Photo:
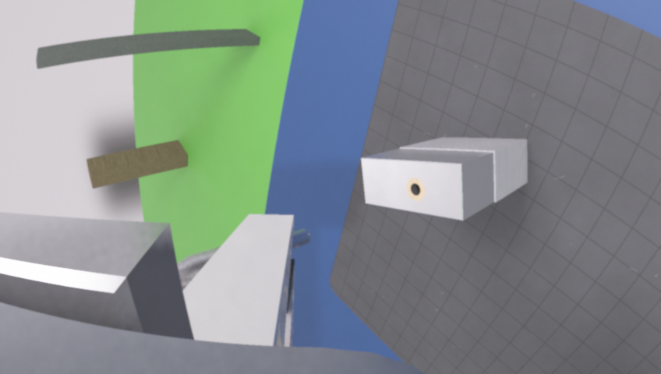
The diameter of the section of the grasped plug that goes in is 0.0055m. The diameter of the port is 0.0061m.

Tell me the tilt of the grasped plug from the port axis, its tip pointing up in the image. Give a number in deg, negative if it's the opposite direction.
-1
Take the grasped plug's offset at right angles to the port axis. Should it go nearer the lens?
No
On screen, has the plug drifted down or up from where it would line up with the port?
Down
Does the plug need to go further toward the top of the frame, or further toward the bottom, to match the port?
Further toward the top
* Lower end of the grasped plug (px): (306,235)
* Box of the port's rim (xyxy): [410, 183, 420, 195]
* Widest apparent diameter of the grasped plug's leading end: 11 px
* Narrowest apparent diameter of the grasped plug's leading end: 6 px
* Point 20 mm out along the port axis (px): (387,199)
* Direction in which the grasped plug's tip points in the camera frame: [0.77, -0.21, 0.61]
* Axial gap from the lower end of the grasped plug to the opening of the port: 67 mm
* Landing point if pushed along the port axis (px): (421,191)
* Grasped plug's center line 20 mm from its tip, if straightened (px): (257,253)
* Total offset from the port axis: 4 mm
